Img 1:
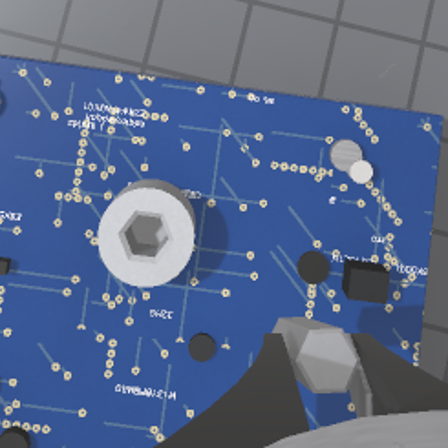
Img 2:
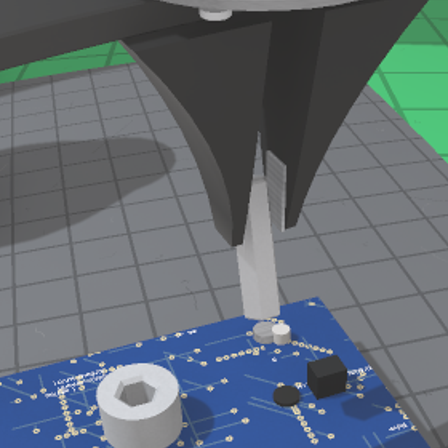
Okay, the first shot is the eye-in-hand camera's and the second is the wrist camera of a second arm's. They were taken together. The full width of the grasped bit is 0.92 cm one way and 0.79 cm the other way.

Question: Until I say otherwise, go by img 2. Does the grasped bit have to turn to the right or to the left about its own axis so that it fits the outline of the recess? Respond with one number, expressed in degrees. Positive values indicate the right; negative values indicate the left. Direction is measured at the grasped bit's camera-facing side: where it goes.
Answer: -8
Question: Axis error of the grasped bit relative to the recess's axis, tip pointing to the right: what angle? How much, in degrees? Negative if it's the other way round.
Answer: +3
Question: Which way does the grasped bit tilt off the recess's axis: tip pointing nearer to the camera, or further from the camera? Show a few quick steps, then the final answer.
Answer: Tip at (262, 314)
20 mm back along its center line: (253, 229)
If it were straight, that would be at (260, 239)
The difference has a component of 13.5 px further from the camera
At about 2.51 px/mm, that's 13.5 / 2.51 = 5.4 mm
Its tail end leans asin(5.4 / 20) = 16° that way, so its tip points nearer to the camera
Answer: nearer
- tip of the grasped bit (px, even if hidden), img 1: (292, 341)
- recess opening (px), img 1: (146, 237)
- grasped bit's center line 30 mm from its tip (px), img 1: (326, 359)
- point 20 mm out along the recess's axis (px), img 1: (136, 263)
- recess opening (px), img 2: (137, 390)
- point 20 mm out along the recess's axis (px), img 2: (126, 326)
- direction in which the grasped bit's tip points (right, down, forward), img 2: [0.11, 0.92, 0.39]
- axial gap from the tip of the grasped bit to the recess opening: 21.4 mm
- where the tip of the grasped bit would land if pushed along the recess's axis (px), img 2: (264, 383)
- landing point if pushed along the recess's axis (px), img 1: (280, 302)
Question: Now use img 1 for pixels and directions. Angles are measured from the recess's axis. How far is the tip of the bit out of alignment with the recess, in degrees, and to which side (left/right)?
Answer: 3 degrees, left
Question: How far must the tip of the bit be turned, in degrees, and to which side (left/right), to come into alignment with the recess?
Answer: 3 degrees, right
